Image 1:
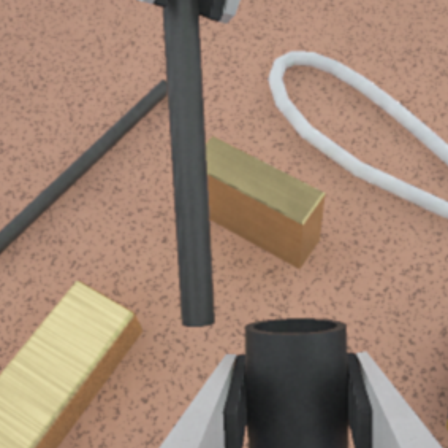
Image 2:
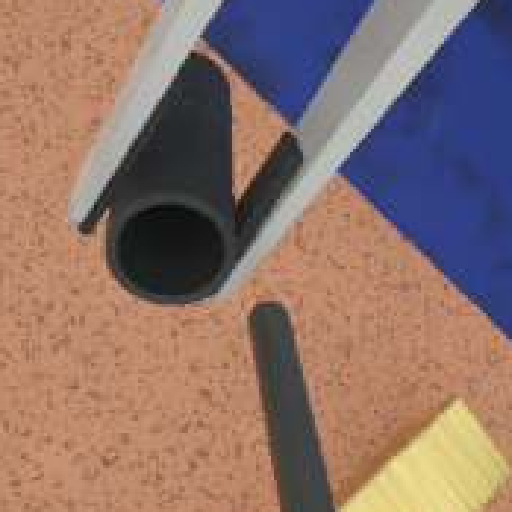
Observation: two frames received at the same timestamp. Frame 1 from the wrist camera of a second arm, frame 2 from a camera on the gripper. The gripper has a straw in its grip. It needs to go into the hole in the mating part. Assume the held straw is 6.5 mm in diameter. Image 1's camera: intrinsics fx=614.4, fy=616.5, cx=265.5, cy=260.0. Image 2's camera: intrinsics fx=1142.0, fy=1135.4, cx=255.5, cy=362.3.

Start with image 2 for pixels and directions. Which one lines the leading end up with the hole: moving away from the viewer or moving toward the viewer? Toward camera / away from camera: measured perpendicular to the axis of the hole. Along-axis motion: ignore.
Toward
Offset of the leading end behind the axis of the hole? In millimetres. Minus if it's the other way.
12
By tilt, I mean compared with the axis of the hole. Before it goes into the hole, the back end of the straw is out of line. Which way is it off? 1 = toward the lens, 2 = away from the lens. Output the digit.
1
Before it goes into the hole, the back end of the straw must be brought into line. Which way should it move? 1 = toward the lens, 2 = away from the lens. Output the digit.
2
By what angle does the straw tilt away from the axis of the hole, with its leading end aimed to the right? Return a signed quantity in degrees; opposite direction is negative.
-3
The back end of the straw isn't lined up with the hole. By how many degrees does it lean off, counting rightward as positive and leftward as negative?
+3°
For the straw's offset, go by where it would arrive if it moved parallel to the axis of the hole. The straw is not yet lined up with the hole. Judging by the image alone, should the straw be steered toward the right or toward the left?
Toward the left
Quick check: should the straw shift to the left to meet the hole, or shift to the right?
It should shift to the left.
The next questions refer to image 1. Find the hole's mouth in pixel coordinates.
(295, 325)
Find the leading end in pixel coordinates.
(198, 323)
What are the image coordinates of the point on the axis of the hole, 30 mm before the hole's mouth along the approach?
(291, 163)
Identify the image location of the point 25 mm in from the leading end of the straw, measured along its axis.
(191, 191)
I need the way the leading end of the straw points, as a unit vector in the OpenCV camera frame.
[0.04, 0.99, 0.15]
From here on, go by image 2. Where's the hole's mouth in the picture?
(170, 251)
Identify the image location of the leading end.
(268, 319)
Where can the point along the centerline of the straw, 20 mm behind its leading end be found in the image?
(283, 392)
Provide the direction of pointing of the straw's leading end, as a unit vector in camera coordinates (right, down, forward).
[-0.09, -0.53, 0.84]
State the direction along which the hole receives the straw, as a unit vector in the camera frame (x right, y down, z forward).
[-0.03, -0.59, 0.80]
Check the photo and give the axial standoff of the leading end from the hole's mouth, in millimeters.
0 mm
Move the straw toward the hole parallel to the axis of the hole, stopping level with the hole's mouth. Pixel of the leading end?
(268, 318)
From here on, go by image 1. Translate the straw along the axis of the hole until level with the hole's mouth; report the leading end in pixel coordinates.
(198, 325)
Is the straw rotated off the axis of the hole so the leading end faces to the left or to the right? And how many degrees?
Right, 1°
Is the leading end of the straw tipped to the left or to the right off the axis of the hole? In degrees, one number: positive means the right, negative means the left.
1
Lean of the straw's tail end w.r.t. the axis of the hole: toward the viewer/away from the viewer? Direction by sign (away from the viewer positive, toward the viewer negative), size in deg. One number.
-6
